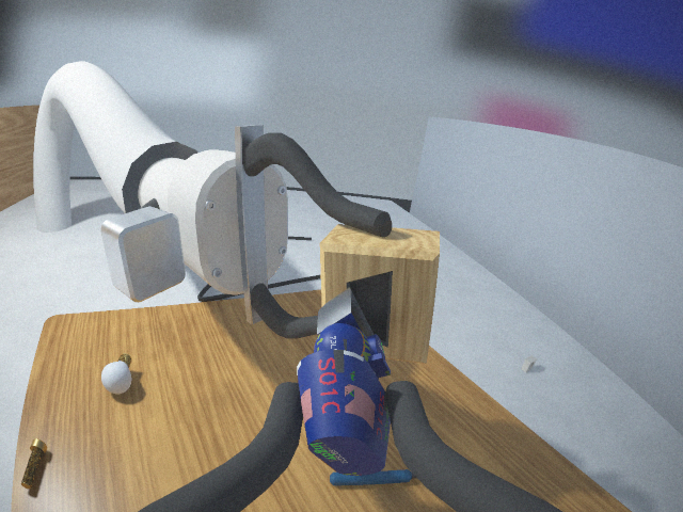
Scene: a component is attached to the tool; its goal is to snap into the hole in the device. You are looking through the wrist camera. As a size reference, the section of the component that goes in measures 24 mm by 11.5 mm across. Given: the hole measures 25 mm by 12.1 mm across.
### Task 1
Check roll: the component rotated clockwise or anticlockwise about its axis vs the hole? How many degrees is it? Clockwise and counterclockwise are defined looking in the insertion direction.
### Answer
20° anticlockwise
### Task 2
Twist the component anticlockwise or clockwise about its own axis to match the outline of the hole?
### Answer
Clockwise
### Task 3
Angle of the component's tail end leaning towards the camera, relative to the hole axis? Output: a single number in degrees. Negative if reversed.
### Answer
-9
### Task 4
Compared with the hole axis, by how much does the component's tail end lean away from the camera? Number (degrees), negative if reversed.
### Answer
9
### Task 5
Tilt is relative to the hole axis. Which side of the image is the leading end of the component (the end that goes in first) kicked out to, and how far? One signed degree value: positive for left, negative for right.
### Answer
18°
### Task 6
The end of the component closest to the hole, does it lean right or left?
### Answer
It leans left.
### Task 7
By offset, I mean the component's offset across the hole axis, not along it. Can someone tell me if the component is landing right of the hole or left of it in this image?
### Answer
It's landing left of it.
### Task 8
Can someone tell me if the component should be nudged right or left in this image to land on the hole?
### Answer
It should be nudged right.
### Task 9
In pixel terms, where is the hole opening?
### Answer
(368, 309)
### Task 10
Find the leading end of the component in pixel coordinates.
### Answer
(346, 313)
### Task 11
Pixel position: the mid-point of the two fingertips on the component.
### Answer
(346, 393)
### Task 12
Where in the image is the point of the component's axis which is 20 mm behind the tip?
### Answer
(347, 366)
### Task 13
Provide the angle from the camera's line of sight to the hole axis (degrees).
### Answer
31
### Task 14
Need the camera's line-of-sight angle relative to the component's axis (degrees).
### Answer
45
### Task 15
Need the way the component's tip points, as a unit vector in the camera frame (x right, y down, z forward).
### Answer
[0.00, -0.59, 0.80]
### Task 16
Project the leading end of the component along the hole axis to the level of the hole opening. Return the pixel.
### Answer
(351, 303)
